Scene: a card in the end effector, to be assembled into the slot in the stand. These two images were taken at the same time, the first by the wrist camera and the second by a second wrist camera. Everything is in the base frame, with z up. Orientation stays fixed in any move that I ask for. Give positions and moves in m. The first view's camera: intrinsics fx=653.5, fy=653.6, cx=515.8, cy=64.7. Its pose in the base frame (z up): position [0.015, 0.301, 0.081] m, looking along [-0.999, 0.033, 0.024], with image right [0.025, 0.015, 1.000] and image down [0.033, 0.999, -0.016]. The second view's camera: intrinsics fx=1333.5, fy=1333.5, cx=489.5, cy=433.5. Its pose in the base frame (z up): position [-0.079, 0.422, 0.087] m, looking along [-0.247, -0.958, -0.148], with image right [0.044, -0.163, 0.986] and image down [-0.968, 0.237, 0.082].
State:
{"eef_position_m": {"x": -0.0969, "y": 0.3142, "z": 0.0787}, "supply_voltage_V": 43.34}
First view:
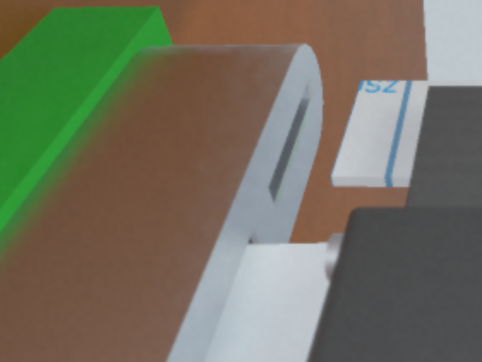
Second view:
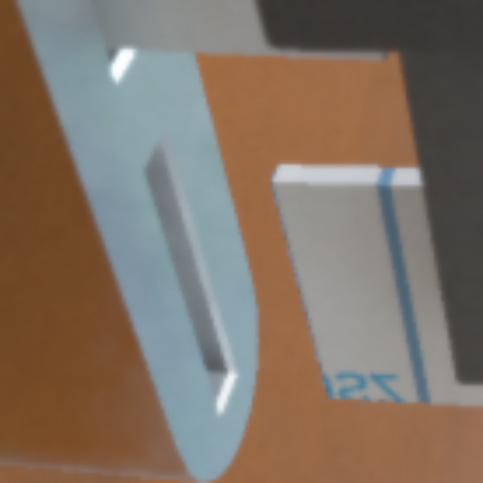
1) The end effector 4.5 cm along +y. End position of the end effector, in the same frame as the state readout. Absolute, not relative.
{"x": -0.0969, "y": 0.3592, "z": 0.0787}

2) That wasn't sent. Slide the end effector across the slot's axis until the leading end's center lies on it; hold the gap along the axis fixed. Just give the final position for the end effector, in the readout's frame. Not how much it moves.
{"x": -0.0967, "y": 0.3155, "z": 0.0787}
